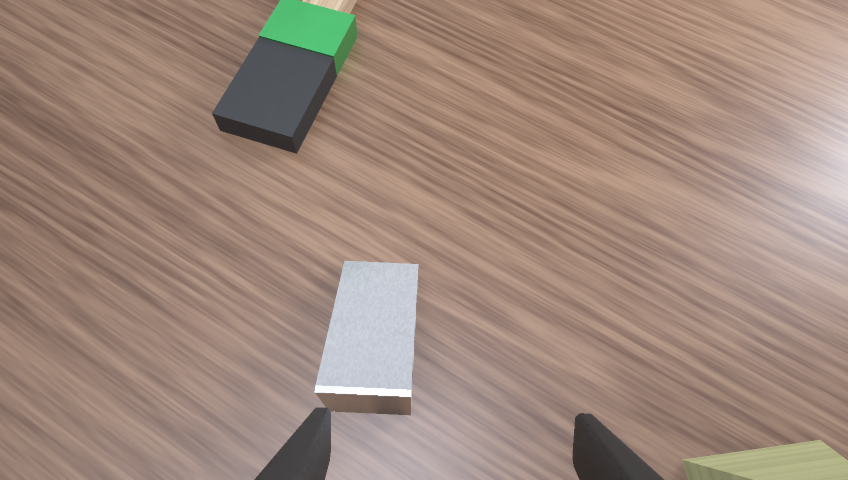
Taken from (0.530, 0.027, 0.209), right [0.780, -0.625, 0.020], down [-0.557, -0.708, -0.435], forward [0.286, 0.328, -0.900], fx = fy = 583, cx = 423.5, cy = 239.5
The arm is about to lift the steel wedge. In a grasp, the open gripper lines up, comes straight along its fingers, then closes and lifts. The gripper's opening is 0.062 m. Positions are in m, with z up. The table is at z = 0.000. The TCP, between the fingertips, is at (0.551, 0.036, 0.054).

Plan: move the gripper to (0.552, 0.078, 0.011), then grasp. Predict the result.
It's held firmly, and lifts cleanly.

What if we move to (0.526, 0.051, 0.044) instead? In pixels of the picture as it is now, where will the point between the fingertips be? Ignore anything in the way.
(343, 457)
